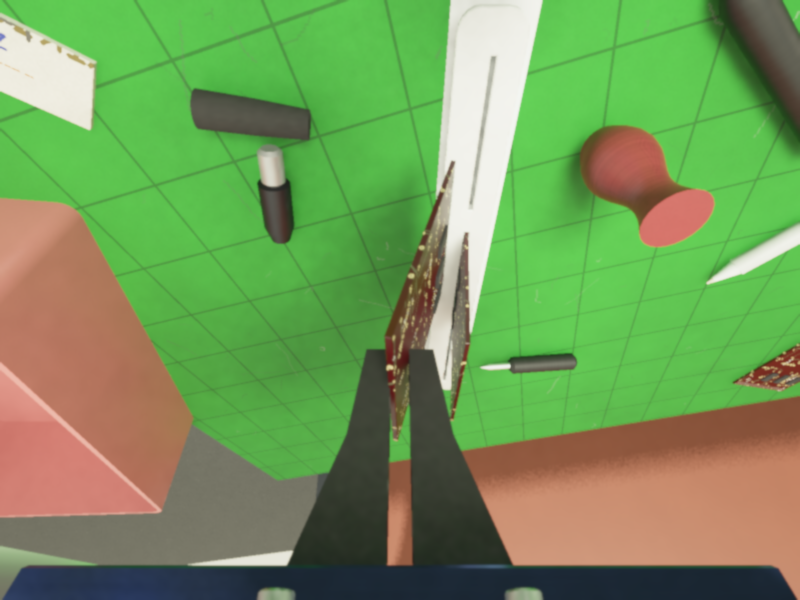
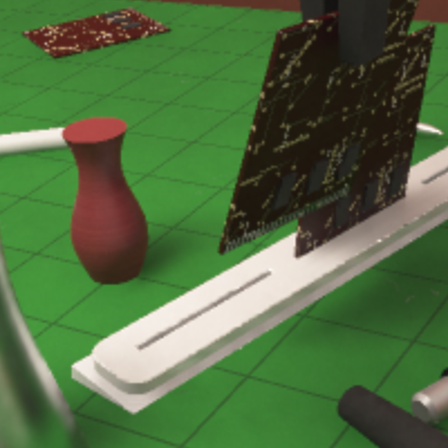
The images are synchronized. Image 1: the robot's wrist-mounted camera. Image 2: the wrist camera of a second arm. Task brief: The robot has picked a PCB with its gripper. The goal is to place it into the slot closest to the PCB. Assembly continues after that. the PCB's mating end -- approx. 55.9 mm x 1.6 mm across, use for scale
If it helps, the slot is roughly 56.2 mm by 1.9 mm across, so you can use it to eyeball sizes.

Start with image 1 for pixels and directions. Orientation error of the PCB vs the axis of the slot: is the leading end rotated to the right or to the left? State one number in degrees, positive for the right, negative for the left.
10
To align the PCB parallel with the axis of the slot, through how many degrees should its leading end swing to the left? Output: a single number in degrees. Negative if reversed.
10
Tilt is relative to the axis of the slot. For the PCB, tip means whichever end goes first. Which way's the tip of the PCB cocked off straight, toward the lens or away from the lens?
Toward
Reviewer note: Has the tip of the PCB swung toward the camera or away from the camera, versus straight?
The tip has swung 3° toward the camera.
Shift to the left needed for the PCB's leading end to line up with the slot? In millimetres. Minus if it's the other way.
-12.3
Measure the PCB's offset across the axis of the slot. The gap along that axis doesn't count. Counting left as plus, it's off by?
12.3 mm
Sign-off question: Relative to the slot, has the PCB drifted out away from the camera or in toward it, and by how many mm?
Out away from the camera, 19.6 mm
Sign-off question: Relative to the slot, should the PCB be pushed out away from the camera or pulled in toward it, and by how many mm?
In toward the camera, 19.6 mm
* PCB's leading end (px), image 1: (446, 231)
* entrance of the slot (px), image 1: (480, 144)
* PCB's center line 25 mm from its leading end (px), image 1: (431, 279)
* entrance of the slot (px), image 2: (207, 307)
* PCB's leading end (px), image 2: (286, 222)
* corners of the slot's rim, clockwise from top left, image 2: (137, 345), (268, 269), (272, 272), (141, 348)
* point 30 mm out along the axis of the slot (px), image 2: (212, 224)
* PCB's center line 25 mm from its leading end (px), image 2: (309, 151)
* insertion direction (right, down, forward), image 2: [-0.02, 0.77, 0.64]
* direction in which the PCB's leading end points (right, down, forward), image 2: [-0.18, 0.71, 0.68]
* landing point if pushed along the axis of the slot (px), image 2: (279, 294)
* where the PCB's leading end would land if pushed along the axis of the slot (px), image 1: (448, 193)
